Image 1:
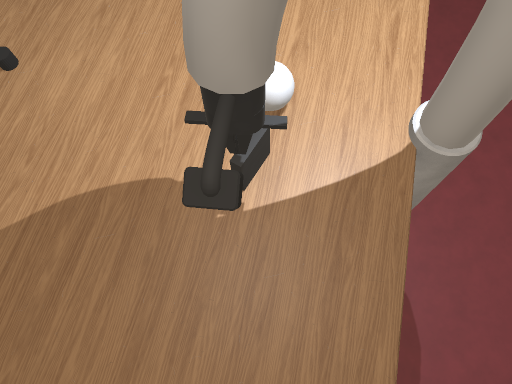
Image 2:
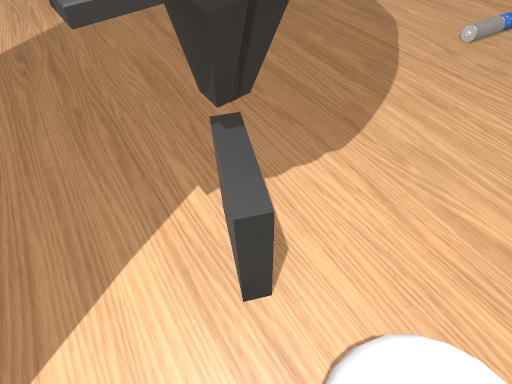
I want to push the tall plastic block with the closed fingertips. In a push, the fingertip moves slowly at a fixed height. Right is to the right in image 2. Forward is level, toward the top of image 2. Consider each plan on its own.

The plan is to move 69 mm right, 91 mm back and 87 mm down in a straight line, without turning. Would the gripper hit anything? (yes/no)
yes

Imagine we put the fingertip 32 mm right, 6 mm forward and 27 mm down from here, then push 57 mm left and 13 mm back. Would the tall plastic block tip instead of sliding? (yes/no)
yes

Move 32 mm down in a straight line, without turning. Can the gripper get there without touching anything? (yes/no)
no

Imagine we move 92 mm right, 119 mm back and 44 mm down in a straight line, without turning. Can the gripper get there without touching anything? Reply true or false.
false
